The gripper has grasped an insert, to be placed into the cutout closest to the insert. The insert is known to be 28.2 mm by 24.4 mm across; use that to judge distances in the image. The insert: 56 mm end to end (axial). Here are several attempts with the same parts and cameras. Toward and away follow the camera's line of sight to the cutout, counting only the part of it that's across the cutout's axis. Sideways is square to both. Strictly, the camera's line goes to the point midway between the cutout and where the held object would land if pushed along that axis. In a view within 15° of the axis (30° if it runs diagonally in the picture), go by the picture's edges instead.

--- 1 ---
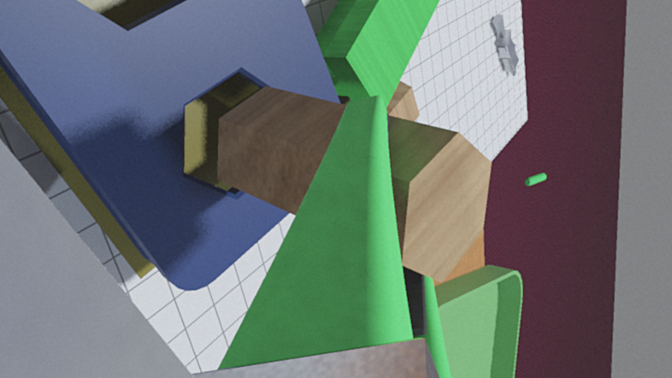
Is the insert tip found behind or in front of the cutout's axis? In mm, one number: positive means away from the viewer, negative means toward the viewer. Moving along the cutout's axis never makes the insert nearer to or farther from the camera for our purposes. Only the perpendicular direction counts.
0.0
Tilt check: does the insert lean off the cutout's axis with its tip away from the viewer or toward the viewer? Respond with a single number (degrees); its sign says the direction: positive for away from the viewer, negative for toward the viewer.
0
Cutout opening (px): [239, 135]
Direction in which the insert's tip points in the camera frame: [-0.75, -0.19, 0.63]

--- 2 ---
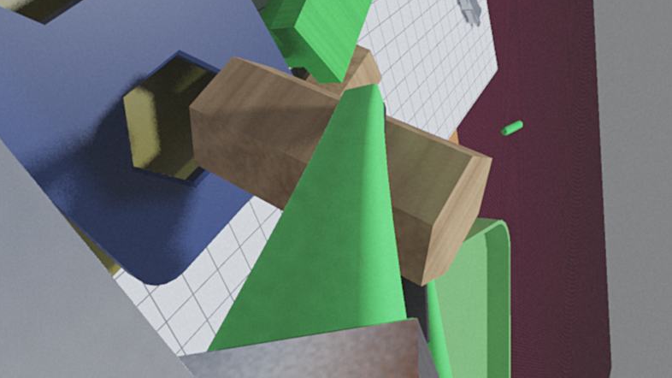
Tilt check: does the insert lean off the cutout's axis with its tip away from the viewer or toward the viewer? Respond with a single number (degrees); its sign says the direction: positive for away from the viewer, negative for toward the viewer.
-14
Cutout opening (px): [187, 120]
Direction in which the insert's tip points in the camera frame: [-0.85, -0.36, 0.39]

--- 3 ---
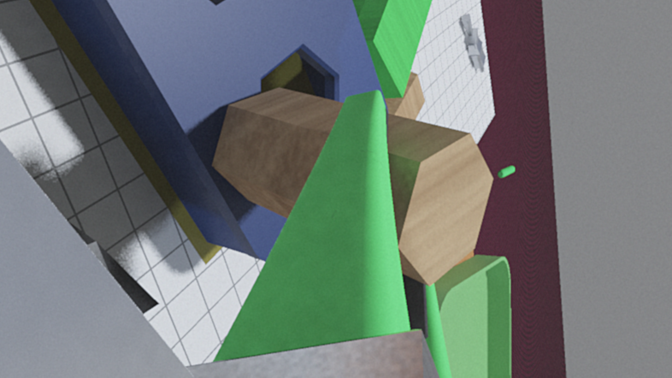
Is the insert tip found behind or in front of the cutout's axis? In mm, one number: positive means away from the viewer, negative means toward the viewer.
-14.7
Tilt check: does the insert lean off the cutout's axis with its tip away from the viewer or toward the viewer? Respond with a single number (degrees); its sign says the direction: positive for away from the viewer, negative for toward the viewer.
+7
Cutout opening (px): [303, 108]
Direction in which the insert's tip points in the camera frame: [-0.75, -0.19, 0.63]

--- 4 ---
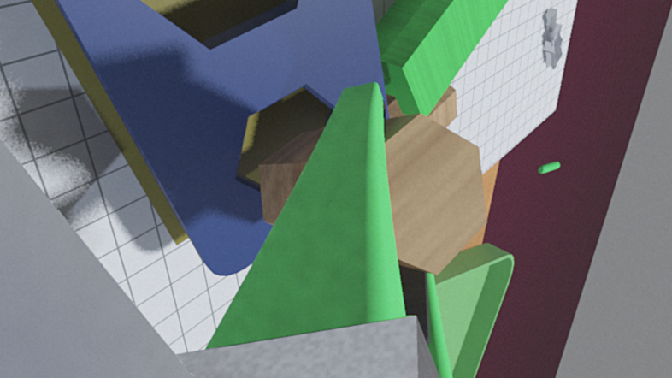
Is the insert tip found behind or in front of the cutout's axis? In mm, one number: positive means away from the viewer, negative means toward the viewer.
+5.1
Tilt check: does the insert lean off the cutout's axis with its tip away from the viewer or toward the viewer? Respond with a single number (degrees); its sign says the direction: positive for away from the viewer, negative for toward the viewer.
+30
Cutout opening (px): [291, 144]
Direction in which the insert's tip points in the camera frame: [-0.52, 0.06, 0.85]
